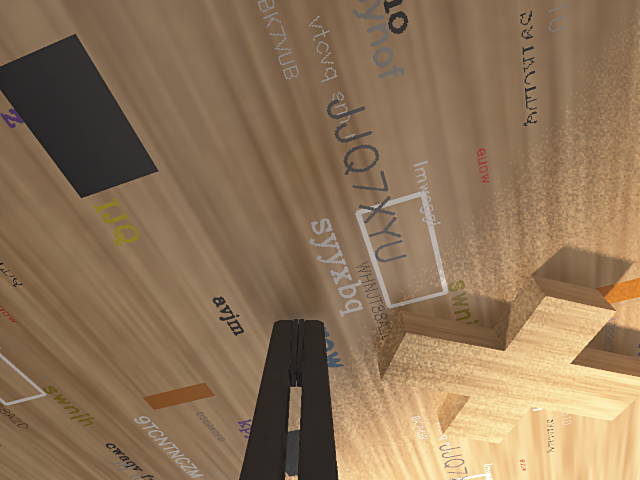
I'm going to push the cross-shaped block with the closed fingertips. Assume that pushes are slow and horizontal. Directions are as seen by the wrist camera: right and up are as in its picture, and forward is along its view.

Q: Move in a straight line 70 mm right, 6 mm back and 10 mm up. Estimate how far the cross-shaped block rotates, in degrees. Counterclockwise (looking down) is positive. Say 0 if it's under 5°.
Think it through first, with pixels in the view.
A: The push goes from (299, 326) to (498, 300).
In the view, it goes mostly right.
The center of mass is at (512, 368).
The push's line passes above the center of mass.
Pushing right, above the center of mass, turns it clockwise.
Answer: -29
